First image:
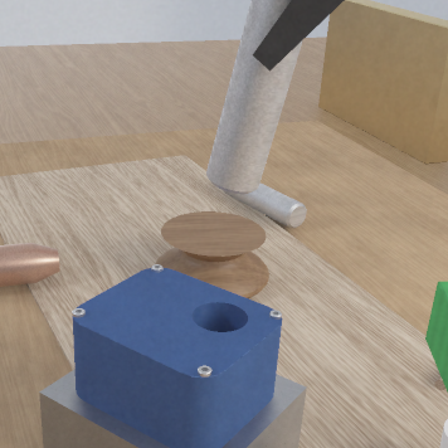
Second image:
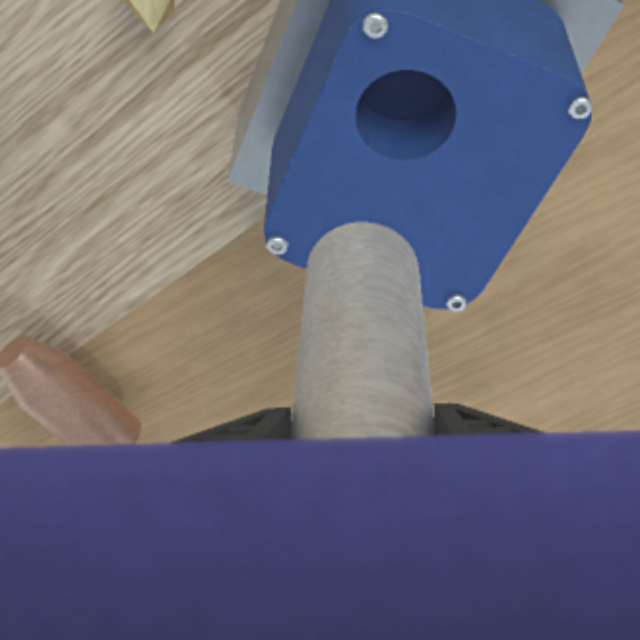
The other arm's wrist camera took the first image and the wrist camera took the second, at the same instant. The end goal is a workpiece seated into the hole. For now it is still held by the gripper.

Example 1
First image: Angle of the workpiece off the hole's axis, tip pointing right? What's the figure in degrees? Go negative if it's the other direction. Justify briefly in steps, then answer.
Tip at x=231, y=183
50 mm back along its center line: x=264, y=66
If it were straight, that would be at x=239, y=62
The difference has a component of 24.8 px right
At about 2.6 px/mm, that's 24.8 / 2.6 = 9.5 mm
Its rear end leans asin(9.5 / 50) = 11° that way, so its tip points left
Answer: -11
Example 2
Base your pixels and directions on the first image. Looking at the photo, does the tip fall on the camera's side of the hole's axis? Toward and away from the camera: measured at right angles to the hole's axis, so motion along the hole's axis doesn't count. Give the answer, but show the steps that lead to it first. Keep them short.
The first image: tip at x=231, y=183, hole at x=220, y=316
The second image: tip at x=362, y=268, hole at x=405, y=116
Let g be the gap along the axis, d the offset away from the first image's camera, and s the offset to the right in the first image
s ≈ 1.0 mm
In the first image it looks 55.5 mm out along the axis: 0.85 g + 0.52 d = 55.5
In the second image it looks -11.2 mm across the axis (right is positive): -1.0 d - 0.07 s = -11.2
Solving: g = 58.5 mm, d = 11.1 mm
Answer: no
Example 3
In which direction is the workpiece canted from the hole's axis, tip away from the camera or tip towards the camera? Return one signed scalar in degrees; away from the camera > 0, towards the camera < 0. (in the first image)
1
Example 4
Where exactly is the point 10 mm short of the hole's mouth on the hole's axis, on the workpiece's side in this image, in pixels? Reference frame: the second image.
x=407, y=138
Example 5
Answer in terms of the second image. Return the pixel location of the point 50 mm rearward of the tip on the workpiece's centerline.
x=362, y=413
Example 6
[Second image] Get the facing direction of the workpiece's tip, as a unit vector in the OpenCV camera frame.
[-0.01, -0.55, 0.84]
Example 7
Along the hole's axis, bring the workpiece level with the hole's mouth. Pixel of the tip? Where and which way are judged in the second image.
x=360, y=119
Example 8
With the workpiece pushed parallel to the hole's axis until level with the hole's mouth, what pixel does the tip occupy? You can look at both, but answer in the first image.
x=223, y=304
